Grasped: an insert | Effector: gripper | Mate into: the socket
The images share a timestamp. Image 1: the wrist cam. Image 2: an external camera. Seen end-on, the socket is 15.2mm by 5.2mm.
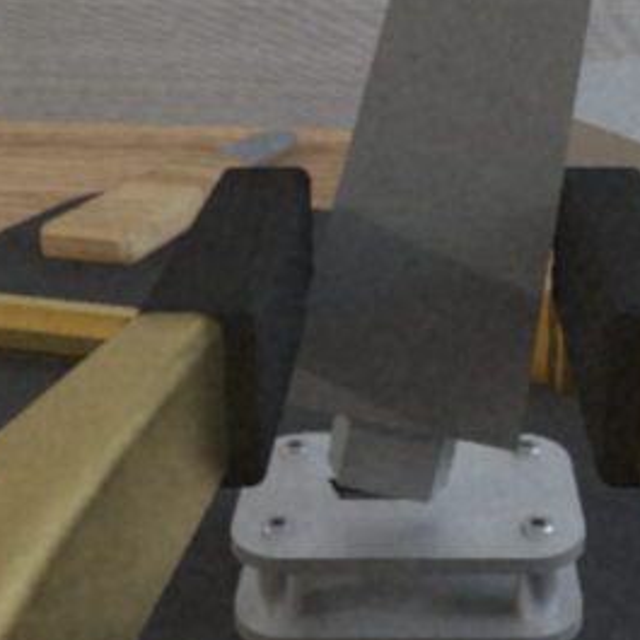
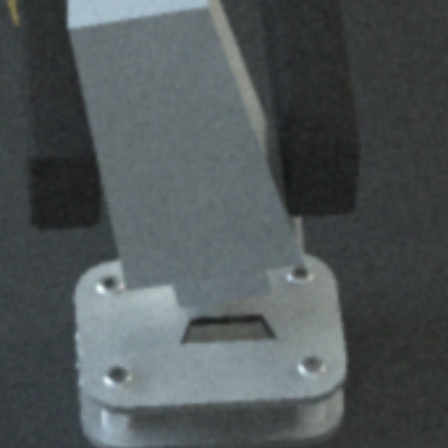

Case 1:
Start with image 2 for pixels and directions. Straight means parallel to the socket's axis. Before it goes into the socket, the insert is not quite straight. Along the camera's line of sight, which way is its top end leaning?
Toward the camera
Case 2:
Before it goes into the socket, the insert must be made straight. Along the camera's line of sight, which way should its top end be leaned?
Away from the camera
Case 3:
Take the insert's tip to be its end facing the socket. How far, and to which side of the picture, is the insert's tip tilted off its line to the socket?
12° to the right
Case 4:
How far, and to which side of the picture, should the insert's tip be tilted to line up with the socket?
12° to the left
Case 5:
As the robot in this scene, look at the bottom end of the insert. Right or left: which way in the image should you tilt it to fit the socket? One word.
left
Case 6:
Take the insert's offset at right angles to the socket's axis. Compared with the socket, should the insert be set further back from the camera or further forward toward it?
Further forward
